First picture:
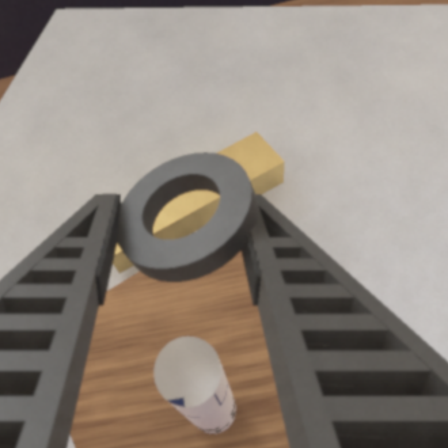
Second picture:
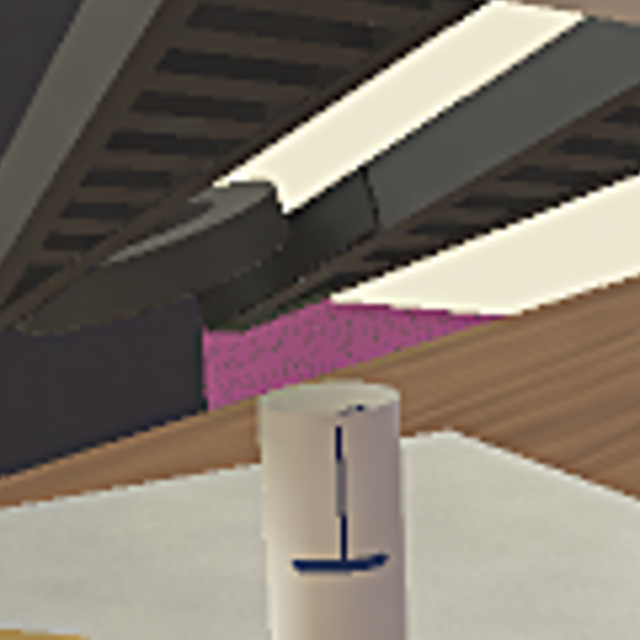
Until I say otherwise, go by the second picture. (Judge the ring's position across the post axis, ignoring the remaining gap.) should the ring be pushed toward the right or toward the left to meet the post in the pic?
toward the right
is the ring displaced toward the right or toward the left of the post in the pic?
toward the left
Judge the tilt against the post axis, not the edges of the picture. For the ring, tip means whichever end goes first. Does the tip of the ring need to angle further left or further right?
Further left
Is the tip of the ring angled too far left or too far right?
Too far right
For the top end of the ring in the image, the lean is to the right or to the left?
left
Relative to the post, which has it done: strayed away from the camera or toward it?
away
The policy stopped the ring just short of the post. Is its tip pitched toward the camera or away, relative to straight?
Its tip is pitched away from the camera.
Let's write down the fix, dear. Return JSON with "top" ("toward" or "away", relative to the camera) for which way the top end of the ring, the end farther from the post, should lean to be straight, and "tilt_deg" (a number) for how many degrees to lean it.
{"top": "away", "tilt_deg": 1.5}
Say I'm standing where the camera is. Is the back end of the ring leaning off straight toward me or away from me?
Toward
